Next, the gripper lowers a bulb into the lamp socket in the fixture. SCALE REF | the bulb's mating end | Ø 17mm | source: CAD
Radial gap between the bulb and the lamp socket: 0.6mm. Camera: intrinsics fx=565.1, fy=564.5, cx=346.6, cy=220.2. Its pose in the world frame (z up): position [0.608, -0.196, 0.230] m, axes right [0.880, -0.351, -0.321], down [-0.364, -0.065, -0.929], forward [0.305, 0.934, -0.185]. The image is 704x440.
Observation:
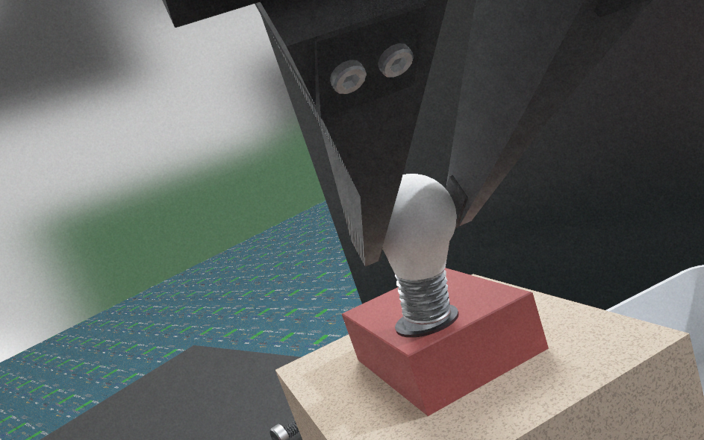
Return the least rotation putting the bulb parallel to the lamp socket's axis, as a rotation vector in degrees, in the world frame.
[-11, -5, 0]

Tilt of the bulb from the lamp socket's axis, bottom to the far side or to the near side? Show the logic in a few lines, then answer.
If it were straight, the bulb would be seen about 68° from end-on
It's seen about 60° from end-on
Its rear end leans 68 - 60 = 8° to the near side, so its bottom points to the far side
=> Far side

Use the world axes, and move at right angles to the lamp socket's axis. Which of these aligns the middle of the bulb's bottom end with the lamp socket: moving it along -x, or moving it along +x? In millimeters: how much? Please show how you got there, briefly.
Move right ≈ -0.8 mm, along [0.92, -0.39, 0.00]
Move to the far side ≈ 4.4 mm, along [0.39, 0.92, 0.00]
x: -0.8 × 0.92 + 4.4 × 0.39 = 1.0 mm
=> 1.0 mm +x

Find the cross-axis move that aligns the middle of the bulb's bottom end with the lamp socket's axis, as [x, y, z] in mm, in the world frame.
[1.0, 4.3, 0.0]

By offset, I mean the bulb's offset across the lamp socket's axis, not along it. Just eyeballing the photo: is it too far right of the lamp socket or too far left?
It's too far right.

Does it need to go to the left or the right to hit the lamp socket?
left

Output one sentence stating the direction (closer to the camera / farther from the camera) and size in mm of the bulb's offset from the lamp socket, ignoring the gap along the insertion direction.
The bulb is 4.4 mm closer to the camera.

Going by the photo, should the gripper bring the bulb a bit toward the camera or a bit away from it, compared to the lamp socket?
A bit away from the camera, 4.4 mm.

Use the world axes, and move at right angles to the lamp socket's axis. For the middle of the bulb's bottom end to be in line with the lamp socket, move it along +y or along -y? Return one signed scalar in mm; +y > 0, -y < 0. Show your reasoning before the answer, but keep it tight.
Move right ≈ -0.8 mm, along [0.92, -0.39, 0.00]
Move to the far side ≈ 4.4 mm, along [0.39, 0.92, 0.00]
y: -0.8 × -0.39 + 4.4 × 0.92 = 4.4 mm
=> 4.4

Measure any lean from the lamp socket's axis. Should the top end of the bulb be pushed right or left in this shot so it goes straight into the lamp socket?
Left.

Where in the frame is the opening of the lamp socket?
(426, 318)

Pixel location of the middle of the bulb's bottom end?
(426, 312)

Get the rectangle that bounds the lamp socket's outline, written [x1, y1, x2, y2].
[401, 306, 451, 331]

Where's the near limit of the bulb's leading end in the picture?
(429, 324)

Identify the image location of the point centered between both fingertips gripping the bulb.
(411, 233)

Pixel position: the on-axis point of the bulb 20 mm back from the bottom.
(418, 259)

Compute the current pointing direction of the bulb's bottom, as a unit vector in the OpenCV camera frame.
[0.18, 0.93, 0.33]

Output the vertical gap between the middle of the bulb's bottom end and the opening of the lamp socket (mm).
3.8

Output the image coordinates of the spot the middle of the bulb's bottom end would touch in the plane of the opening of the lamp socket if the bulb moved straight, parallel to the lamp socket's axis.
(429, 322)
